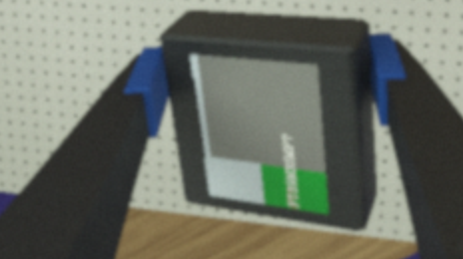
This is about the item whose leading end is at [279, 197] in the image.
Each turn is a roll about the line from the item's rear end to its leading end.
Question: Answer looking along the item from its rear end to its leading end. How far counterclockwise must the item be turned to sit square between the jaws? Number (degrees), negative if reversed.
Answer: 18
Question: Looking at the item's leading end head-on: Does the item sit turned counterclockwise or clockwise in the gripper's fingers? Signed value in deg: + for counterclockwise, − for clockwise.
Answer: 18
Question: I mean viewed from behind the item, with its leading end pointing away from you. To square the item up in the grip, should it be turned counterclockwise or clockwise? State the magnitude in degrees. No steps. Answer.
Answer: counterclockwise, 18°
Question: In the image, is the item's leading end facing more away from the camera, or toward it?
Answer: away
